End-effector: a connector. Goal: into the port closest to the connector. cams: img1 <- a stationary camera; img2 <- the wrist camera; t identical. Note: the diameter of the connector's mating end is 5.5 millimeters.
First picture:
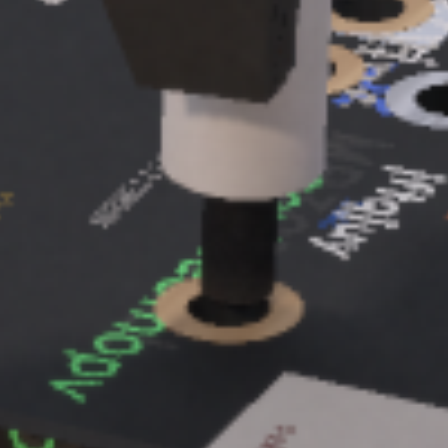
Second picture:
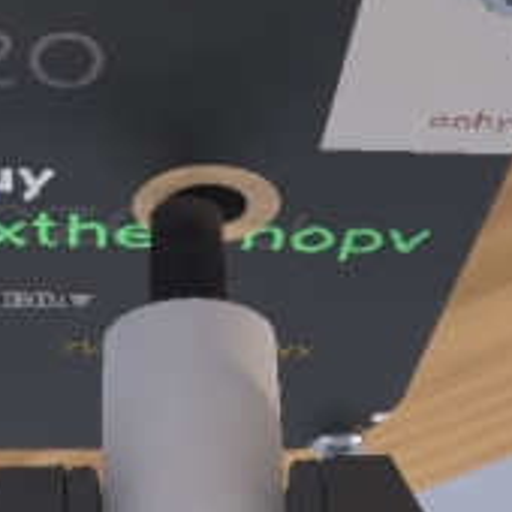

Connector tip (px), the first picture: (236, 296)
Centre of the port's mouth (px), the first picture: (229, 308)
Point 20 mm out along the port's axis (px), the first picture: (230, 59)
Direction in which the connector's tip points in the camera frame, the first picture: [-0.05, 0.89, 0.45]
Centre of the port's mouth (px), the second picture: (206, 205)
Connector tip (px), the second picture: (185, 208)
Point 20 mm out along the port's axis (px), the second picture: (215, 466)
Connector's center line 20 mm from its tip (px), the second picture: (192, 466)
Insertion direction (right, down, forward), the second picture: [-0.04, -0.78, 0.63]
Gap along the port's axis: 0.2 mm
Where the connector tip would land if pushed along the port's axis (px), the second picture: (185, 205)
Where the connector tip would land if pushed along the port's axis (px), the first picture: (236, 299)
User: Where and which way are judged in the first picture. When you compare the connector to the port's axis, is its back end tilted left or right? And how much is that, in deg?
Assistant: Right, 2°
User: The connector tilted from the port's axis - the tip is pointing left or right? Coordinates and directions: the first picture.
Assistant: Left
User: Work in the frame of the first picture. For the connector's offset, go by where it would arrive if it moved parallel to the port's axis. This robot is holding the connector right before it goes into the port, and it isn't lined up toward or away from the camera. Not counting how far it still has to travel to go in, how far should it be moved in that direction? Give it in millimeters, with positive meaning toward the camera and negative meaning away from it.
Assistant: +1.5 mm
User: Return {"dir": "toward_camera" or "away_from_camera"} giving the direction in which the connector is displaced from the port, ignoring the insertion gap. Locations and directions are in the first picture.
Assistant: {"dir": "away_from_camera"}
